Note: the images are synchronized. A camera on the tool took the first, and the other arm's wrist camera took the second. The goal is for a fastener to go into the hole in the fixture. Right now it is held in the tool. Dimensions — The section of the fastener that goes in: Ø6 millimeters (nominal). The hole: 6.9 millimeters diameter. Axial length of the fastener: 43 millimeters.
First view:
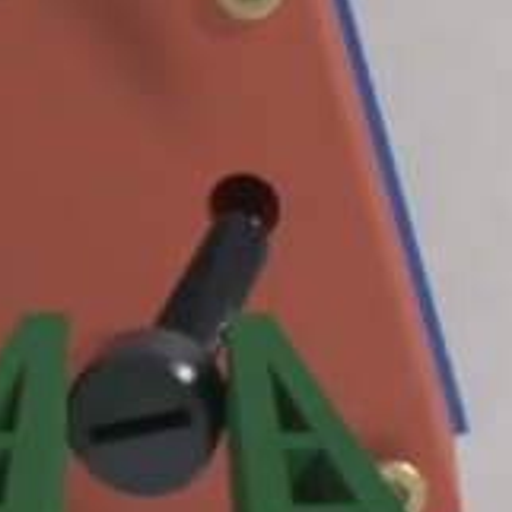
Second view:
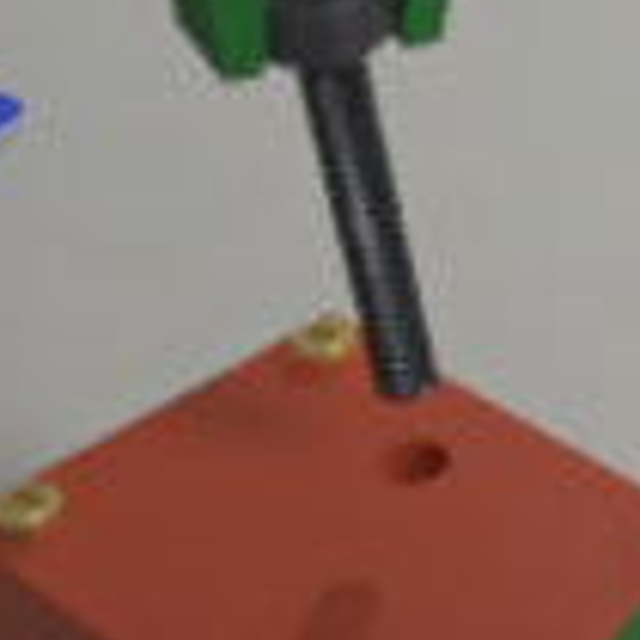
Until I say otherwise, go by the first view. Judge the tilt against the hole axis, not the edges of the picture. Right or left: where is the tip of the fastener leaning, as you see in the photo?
right

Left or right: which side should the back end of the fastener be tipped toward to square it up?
Right

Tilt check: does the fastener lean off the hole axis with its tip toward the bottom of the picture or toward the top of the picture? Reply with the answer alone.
Up

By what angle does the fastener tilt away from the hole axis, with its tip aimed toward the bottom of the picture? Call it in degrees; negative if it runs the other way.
-4.5

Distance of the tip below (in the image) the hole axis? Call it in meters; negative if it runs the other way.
0.001

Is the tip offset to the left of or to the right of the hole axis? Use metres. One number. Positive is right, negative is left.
0.000

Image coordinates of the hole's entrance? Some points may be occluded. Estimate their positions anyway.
(243, 209)

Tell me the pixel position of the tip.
(238, 243)

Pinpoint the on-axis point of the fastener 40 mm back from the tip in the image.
(148, 409)

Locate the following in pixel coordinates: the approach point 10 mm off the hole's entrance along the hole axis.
(237, 233)

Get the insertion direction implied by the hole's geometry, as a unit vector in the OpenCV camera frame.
[0.09, -0.15, 0.99]

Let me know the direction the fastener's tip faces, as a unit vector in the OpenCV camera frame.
[0.20, -0.22, 0.95]

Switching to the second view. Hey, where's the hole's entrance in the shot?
(413, 461)

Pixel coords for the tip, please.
(407, 382)

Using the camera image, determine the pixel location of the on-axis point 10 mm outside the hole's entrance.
(401, 372)

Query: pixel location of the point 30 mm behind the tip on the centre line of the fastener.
(342, 111)

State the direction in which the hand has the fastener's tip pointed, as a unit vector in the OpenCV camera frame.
[0.03, 0.76, 0.65]

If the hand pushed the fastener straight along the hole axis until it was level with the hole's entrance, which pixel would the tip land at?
(418, 467)

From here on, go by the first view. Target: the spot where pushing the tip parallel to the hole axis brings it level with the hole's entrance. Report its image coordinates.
(243, 219)

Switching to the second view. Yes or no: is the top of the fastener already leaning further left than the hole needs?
yes

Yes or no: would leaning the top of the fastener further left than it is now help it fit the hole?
no
